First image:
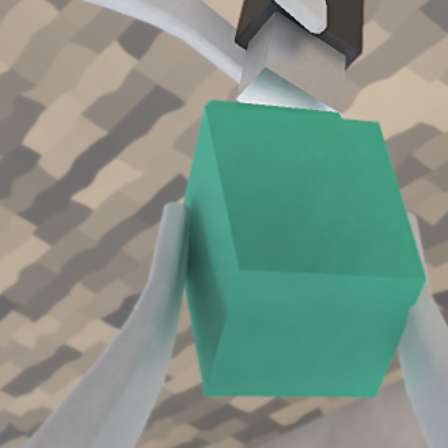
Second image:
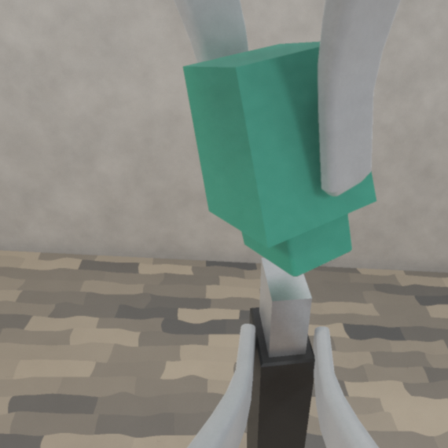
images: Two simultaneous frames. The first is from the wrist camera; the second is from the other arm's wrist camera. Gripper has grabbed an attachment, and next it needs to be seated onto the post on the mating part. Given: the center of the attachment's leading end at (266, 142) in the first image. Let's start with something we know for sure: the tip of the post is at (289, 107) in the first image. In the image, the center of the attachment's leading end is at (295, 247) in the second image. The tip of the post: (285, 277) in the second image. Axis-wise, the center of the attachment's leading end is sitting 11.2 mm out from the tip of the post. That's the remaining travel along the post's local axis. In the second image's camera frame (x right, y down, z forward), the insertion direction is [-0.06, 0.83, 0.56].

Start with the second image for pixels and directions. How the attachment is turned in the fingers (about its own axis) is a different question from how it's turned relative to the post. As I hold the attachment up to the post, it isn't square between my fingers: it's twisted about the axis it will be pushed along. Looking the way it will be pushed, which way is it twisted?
Clockwise

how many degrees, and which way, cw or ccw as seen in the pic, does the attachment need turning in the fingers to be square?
11° ccw

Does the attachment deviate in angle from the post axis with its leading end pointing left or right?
Right

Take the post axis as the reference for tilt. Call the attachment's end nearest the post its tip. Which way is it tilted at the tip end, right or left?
right

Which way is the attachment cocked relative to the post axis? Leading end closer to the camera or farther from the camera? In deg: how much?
7 degrees closer

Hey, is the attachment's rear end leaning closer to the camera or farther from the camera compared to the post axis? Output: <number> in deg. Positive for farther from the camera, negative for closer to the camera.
7

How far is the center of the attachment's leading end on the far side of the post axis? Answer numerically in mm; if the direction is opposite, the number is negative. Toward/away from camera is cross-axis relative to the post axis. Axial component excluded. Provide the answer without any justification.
-2.6

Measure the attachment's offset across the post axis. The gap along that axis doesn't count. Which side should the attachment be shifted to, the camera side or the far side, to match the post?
The far side, 2.6 mm.

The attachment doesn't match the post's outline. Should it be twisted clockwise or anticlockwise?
clockwise

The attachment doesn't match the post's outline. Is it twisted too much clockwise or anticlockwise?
anticlockwise
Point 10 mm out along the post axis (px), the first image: (284, 142)
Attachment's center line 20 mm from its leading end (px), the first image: (284, 219)
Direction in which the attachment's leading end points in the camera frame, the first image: [-0.16, -0.53, 0.83]
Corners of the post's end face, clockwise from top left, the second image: (261, 257), (297, 255), (312, 298), (272, 301)
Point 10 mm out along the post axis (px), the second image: (287, 244)
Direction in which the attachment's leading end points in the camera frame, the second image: [0.17, 0.88, 0.44]
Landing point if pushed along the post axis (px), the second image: (292, 284)
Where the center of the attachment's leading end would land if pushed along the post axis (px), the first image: (272, 103)
